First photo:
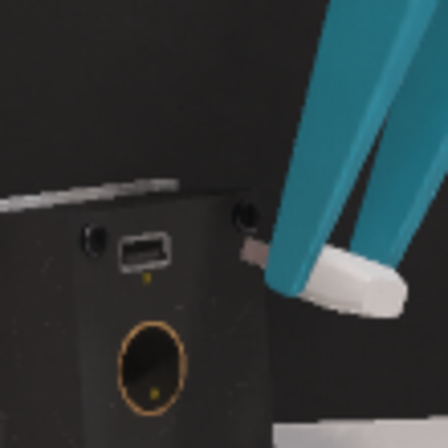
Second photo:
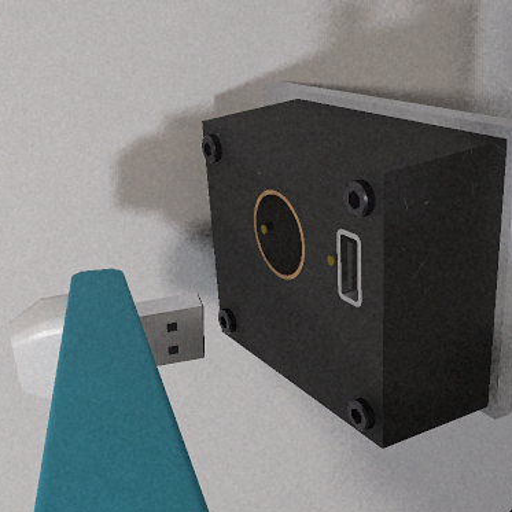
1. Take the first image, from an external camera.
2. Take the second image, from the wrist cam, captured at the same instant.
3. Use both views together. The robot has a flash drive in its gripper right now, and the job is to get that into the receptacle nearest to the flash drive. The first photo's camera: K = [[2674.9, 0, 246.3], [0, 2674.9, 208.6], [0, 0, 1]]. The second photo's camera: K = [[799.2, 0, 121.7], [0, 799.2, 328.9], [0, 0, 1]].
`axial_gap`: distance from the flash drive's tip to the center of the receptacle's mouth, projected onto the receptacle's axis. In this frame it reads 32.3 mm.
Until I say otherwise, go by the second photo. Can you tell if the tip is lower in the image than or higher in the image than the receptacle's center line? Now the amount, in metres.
Lower, 0.0018 m
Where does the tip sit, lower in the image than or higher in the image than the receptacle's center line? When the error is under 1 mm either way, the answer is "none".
Lower
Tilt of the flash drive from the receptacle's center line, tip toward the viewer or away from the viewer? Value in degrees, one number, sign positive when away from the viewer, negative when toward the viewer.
-12.2
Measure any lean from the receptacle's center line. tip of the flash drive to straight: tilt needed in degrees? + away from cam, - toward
+12.2°
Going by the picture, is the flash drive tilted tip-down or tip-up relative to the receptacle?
tip-down
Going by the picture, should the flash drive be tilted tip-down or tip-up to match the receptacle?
tip-up
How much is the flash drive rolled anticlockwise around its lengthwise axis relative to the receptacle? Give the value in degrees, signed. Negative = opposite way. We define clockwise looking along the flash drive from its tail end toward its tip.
-14.0
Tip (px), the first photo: [262, 251]
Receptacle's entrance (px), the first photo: [144, 252]
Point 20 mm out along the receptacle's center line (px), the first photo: [212, 254]
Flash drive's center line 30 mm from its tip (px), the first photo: [372, 292]
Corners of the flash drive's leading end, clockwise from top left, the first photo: [246, 236], [284, 244], [278, 265], [239, 258]
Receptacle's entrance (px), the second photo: [349, 268]
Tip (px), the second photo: [201, 325]
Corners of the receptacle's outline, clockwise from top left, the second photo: [340, 233], [357, 240], [358, 302], [341, 294]
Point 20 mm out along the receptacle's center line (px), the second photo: [258, 296]
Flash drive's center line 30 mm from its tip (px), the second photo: [34, 354]
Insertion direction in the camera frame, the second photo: [0.91, -0.28, 0.29]
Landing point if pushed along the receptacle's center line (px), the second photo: [351, 277]
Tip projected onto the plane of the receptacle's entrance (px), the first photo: [149, 248]
